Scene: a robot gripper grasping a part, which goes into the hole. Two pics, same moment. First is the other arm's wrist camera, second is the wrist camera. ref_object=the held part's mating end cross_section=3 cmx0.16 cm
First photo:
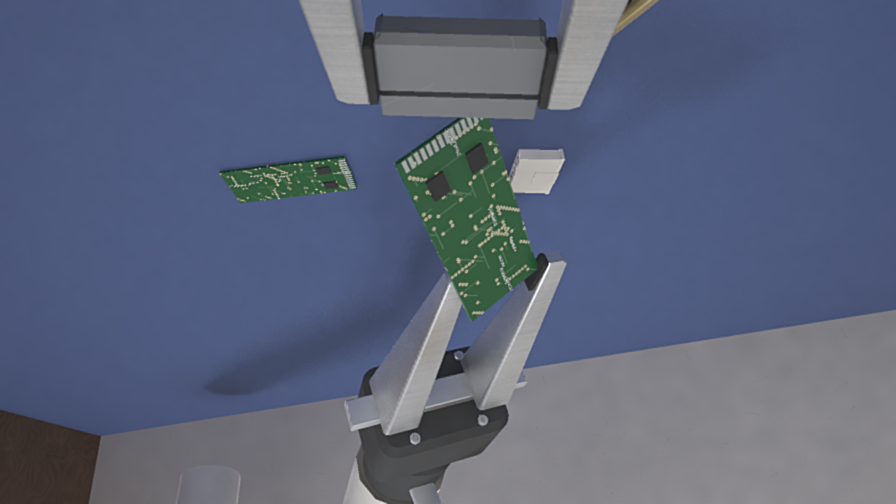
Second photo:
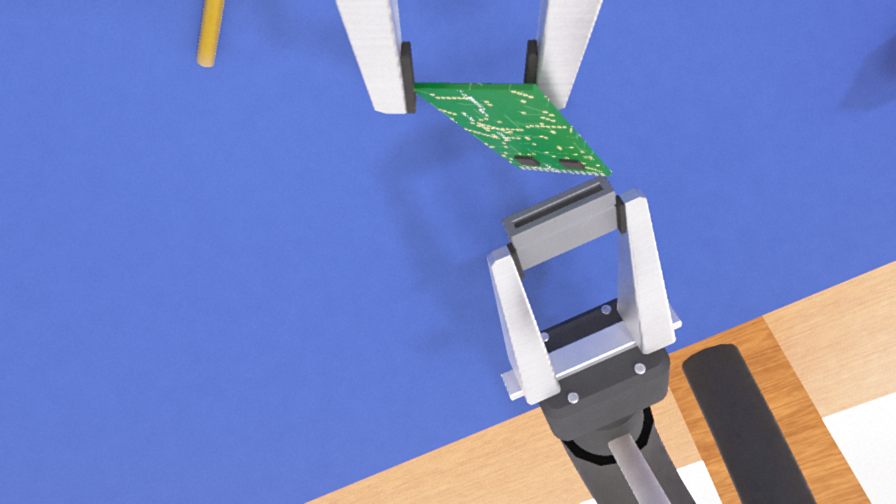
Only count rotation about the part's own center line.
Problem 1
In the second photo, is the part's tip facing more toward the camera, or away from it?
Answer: Away

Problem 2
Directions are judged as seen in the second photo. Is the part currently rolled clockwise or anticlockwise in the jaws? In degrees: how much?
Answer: 12° clockwise

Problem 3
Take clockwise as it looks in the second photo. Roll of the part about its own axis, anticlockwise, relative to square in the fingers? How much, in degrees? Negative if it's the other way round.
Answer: -12
